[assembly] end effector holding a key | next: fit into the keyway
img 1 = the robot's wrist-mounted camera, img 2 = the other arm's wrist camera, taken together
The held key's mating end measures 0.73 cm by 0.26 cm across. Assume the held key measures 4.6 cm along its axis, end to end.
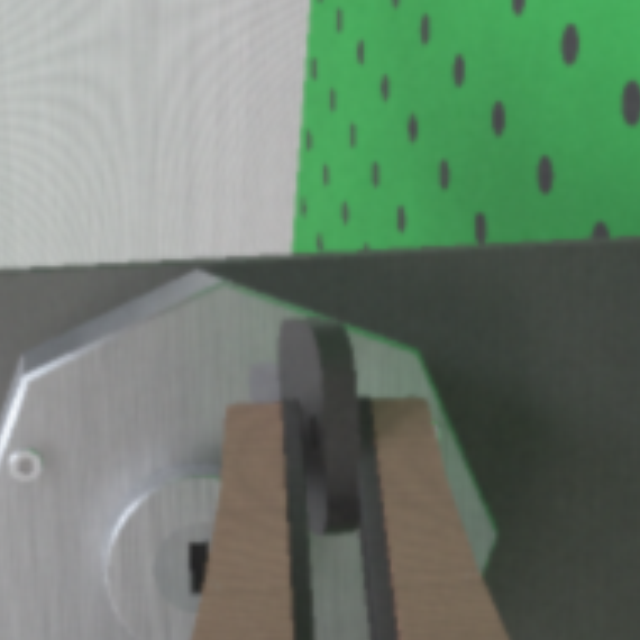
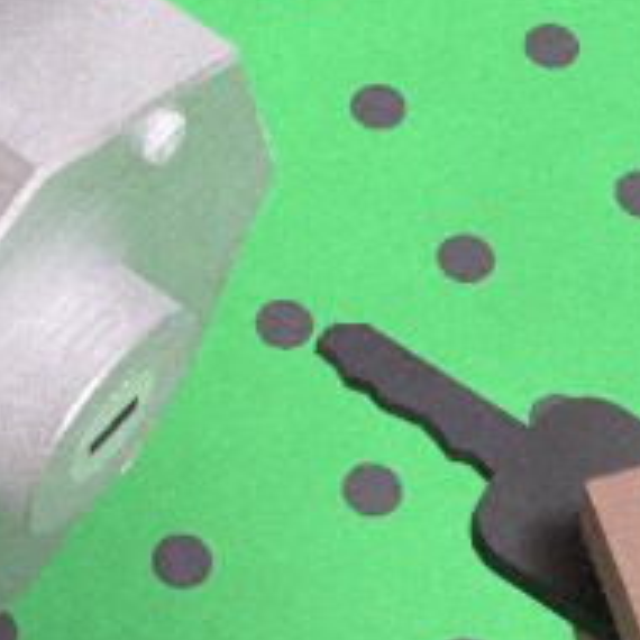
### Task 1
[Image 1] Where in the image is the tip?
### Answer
(258, 387)
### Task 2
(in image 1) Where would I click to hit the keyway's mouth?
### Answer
(199, 567)
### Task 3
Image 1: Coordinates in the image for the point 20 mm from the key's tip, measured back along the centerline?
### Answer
(288, 405)
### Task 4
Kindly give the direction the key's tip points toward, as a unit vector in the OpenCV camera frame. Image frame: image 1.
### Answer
[-0.17, -0.05, 0.98]
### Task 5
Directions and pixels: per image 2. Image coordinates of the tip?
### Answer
(321, 338)
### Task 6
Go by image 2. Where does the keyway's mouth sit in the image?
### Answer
(113, 426)
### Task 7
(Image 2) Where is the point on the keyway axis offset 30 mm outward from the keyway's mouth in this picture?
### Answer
(349, 600)
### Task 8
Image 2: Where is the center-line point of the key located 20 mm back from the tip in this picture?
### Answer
(477, 438)
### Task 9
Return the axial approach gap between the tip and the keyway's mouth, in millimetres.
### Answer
7.7
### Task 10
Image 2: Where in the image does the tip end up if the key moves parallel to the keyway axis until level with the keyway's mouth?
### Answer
(265, 298)
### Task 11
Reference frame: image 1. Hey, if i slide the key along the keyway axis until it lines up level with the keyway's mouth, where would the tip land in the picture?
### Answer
(248, 379)
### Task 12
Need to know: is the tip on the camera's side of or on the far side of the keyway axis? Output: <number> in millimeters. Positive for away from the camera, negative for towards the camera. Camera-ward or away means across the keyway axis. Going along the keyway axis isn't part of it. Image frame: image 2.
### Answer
+20.1
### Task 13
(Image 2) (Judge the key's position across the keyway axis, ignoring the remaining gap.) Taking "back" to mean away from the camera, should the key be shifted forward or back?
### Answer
forward
